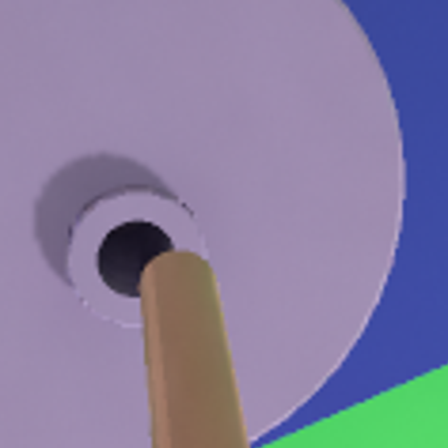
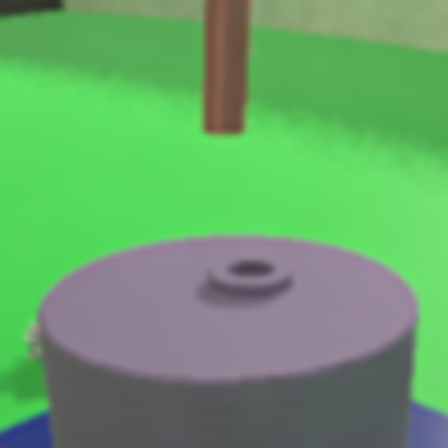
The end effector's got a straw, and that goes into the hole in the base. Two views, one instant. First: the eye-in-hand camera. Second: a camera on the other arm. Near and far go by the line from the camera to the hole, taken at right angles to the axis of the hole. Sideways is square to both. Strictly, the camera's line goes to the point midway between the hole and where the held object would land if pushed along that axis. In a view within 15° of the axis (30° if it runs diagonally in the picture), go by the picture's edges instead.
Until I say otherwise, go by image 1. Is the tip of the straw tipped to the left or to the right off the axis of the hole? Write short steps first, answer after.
Tip at [178, 287]
30 mm back along its center line: [190, 378]
If it were straight, that would be at [217, 373]
The difference has a component of 26.5 px to the left
At about 10.43 px/mm, that's 26.5 / 10.43 = 2.5 mm
Its tail end leans asin(2.5 / 30) = 5° that way, so its tip points to the right
So: right
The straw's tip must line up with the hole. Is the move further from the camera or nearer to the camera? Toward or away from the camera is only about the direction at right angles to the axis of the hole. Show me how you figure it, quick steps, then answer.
Image 1: tip at [178, 287], hole at [136, 259]
Image 2: tip at [224, 130], hole at [250, 269]
Let g be the gap along the axis, d the offset away from image 1's camera, and s the offset to the right in image 1
s ≈ 3.2 mm
In image 1 it looks 4.6 mm out along the axis: 0.28 g + 0.96 d - 0.02 s = 4.6
In image 2 it looks 26.8 mm out along the axis: 0.94 g + 0.24 d + 0.25 s = 26.8
Solving: g = 28.5 mm, d = -3.5 mm
So: further
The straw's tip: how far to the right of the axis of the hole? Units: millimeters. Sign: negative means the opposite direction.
3.2
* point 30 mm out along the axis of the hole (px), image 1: [165, 331]
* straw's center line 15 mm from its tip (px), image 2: [226, 54]
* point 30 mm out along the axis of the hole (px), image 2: [249, 123]
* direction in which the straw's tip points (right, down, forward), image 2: [-0.05, 0.82, 0.58]
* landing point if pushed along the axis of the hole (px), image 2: [226, 269]
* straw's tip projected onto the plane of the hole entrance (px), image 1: [148, 222]
